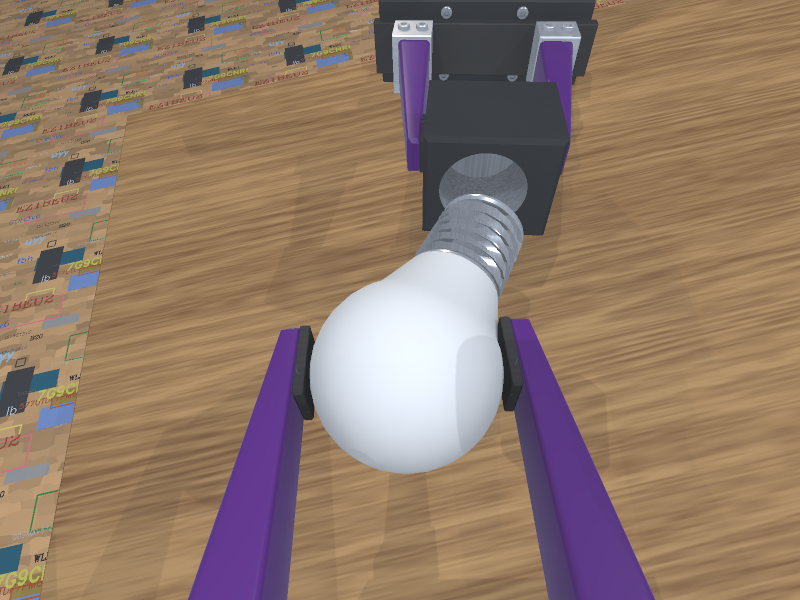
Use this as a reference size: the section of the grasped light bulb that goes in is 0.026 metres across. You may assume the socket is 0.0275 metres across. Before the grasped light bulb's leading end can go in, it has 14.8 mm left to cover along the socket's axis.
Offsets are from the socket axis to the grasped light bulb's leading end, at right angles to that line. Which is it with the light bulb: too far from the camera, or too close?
Too far from the camera, 1.9 mm.

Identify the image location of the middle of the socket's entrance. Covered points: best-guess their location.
(482, 191)

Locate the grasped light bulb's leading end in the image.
(482, 227)

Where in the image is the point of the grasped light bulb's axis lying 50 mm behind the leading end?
(413, 358)

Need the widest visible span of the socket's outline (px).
89 px

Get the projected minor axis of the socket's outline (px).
70 px

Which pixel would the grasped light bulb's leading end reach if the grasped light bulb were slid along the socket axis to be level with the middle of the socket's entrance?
(481, 196)

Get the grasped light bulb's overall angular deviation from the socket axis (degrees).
20°
